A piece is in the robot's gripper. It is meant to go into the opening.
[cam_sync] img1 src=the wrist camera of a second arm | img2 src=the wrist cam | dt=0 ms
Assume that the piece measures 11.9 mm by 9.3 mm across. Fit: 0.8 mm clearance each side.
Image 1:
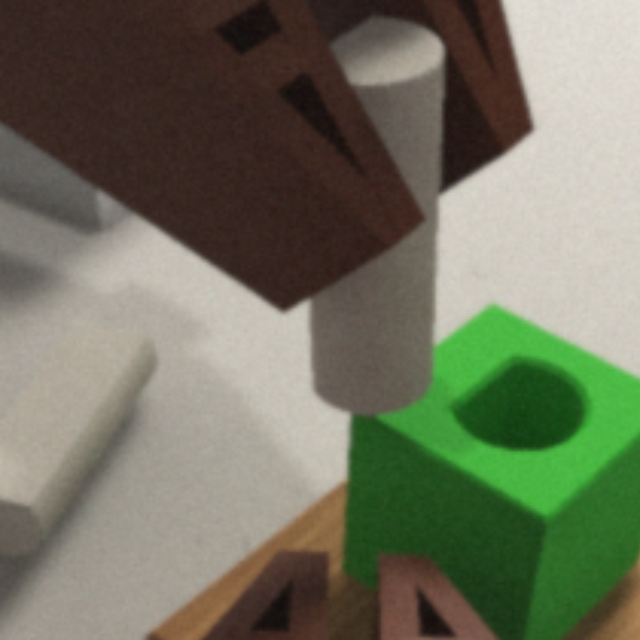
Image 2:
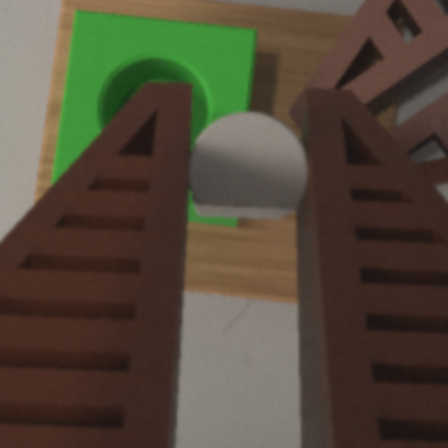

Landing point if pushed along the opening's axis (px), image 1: (368, 417)
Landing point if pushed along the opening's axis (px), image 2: (239, 193)
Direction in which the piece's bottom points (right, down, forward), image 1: [0.04, 0.70, 0.71]
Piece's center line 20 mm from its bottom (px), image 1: (370, 194)
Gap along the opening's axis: 5 mm
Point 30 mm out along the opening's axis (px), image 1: (561, 131)
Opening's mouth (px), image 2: (154, 108)
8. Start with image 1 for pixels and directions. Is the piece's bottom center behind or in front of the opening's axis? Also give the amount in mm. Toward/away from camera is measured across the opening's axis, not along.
In front, 5 mm
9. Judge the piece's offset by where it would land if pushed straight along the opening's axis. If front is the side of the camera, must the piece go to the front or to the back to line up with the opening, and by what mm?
To the back, 5 mm.
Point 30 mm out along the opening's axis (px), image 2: (138, 62)
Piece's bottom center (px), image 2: (239, 189)
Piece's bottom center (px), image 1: (371, 377)
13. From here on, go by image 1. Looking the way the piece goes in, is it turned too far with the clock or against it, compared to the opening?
Against it
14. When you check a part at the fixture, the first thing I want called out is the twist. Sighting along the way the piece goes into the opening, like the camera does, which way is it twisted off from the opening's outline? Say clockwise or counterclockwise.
counterclockwise
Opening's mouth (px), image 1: (518, 401)
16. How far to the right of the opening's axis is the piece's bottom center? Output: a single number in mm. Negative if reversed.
-14
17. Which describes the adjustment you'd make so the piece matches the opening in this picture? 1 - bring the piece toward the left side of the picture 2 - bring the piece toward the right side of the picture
2
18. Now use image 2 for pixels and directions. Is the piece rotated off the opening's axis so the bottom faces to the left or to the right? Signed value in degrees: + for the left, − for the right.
1
